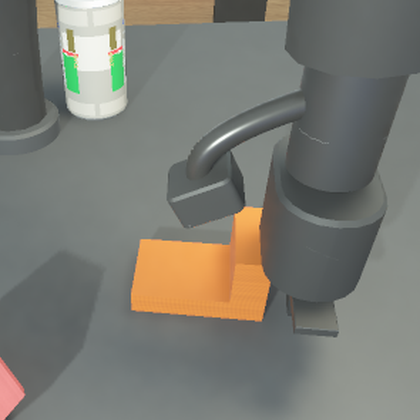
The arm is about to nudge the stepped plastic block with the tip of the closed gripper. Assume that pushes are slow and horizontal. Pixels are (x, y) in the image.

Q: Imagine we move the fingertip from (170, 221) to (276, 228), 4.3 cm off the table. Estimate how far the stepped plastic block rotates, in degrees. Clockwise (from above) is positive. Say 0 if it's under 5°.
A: 25
